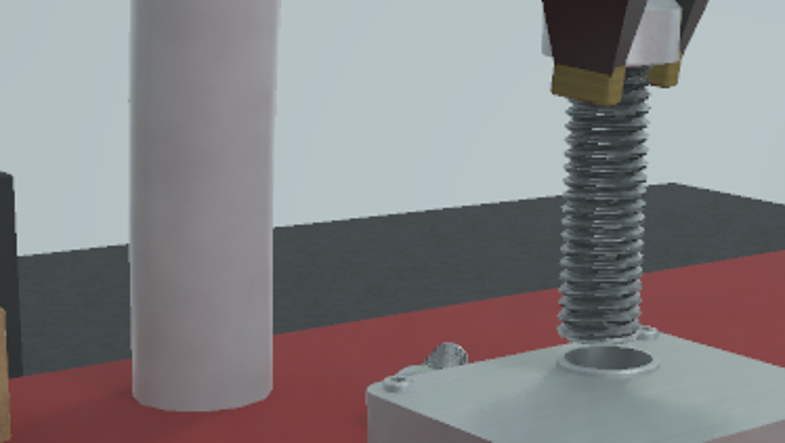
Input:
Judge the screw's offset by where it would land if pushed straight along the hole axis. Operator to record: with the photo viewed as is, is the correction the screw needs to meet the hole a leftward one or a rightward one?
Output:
Rightward
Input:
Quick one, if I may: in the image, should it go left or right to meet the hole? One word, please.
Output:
right
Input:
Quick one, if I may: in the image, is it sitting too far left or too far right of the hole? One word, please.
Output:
left
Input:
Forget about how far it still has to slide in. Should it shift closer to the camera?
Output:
No
